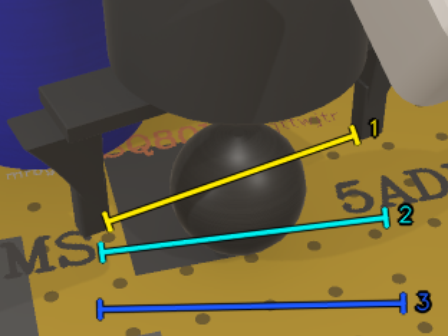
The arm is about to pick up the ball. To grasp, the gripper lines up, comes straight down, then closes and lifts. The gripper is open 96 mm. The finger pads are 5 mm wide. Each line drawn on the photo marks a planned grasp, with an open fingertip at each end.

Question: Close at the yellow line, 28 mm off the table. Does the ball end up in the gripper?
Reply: Yes.
